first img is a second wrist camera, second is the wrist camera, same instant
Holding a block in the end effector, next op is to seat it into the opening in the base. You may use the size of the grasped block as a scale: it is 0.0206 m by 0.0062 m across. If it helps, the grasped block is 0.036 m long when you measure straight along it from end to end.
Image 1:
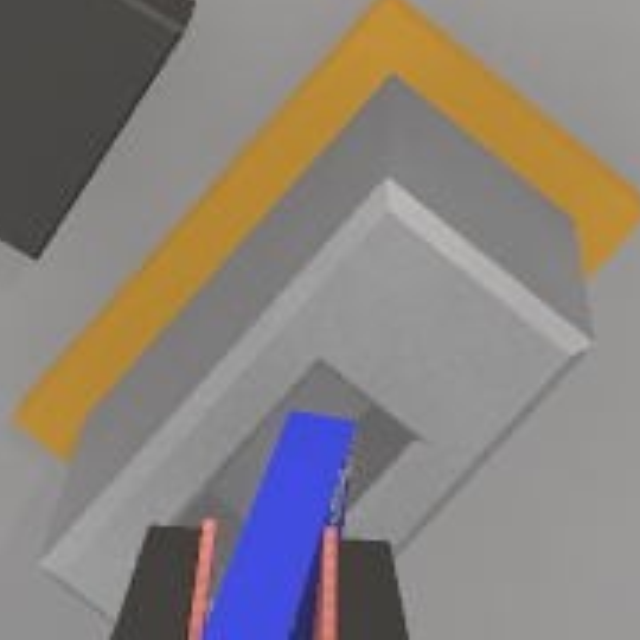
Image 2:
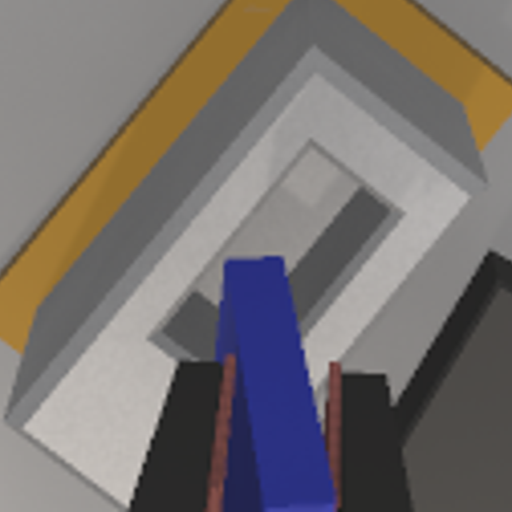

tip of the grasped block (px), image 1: (311, 520)
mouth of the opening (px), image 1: (281, 504)
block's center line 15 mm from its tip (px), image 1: (278, 623)
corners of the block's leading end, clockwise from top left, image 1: (290, 408), (356, 419), (332, 633), (267, 621)
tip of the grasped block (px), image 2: (244, 346)
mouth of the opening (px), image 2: (276, 275)
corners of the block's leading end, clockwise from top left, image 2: (224, 256), (282, 255), (263, 435), (205, 437)
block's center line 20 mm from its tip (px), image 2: (265, 480)
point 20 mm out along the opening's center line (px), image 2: (277, 376)
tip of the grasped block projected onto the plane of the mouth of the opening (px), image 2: (245, 309)
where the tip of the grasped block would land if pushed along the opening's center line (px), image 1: (316, 469)
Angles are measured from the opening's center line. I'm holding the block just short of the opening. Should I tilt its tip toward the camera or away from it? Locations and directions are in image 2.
Away from the camera.
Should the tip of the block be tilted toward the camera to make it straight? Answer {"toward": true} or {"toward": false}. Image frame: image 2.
{"toward": false}
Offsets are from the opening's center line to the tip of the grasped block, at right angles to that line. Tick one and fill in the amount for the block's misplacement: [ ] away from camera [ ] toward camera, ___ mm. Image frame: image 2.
Away from camera, 3.8 mm
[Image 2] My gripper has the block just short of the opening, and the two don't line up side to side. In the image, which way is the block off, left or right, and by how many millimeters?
Left, 3.4 mm
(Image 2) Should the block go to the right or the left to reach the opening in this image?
The right
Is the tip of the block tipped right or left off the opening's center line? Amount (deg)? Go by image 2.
left, 7°
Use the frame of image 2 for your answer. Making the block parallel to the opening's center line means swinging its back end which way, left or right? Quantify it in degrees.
left, 7°
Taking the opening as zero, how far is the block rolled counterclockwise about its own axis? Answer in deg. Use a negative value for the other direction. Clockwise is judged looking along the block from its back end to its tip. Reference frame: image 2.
+34
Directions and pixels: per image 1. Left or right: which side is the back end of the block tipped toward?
Left
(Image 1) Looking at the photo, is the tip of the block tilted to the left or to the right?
To the right.
